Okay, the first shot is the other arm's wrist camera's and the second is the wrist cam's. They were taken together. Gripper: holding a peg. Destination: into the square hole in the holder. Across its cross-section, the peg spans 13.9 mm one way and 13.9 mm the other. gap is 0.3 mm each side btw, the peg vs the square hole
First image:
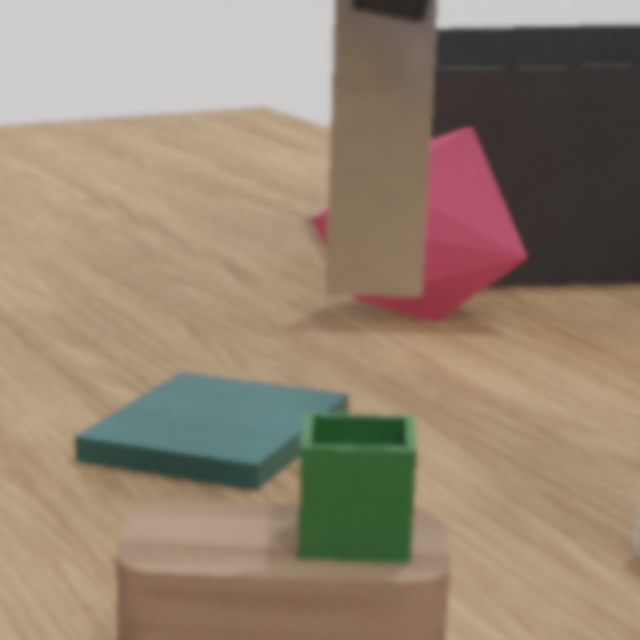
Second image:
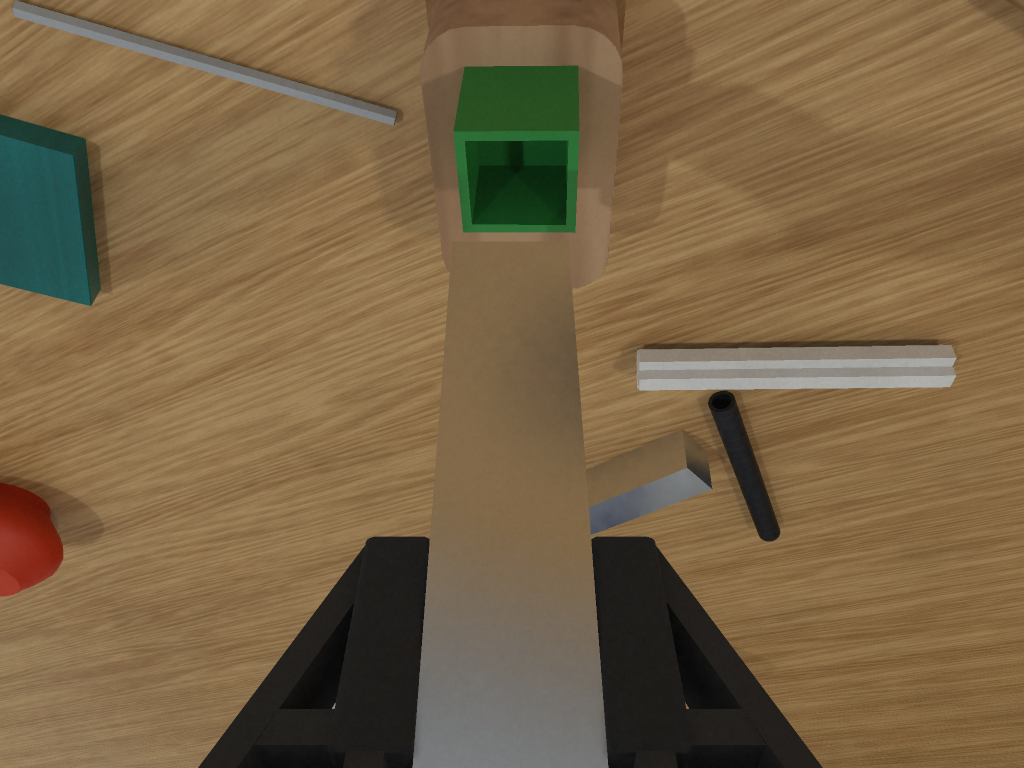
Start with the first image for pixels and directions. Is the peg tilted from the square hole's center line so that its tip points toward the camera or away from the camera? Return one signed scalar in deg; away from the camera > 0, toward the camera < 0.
3

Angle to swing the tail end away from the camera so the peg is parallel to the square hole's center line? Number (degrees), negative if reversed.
3

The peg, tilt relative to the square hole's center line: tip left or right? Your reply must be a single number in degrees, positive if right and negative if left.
0
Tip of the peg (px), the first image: [374, 281]
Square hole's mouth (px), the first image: [358, 430]
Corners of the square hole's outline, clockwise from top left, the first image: [313, 415], [405, 417], [407, 447], [310, 444]
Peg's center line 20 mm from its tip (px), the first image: [380, 145]
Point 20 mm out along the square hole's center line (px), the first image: [364, 303]
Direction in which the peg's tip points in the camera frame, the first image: [0.03, 0.89, 0.46]
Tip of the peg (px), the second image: [510, 284]
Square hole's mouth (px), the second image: [517, 184]
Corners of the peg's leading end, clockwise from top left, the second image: [452, 241], [568, 241], [562, 323], [458, 323]
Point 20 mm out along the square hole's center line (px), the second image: [511, 275]
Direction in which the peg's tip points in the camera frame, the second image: [0.00, -0.76, 0.65]
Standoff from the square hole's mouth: 23.3 mm
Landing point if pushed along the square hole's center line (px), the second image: [517, 177]
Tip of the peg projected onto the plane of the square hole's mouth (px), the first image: [367, 431]
